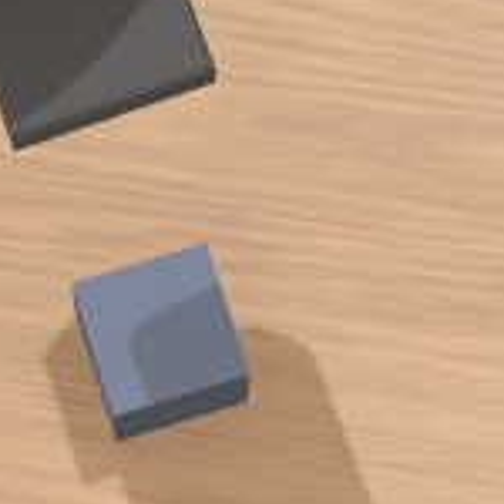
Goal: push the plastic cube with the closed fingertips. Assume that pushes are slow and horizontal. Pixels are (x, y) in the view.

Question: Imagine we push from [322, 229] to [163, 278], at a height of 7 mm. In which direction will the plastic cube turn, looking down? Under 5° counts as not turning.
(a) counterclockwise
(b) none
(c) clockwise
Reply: a
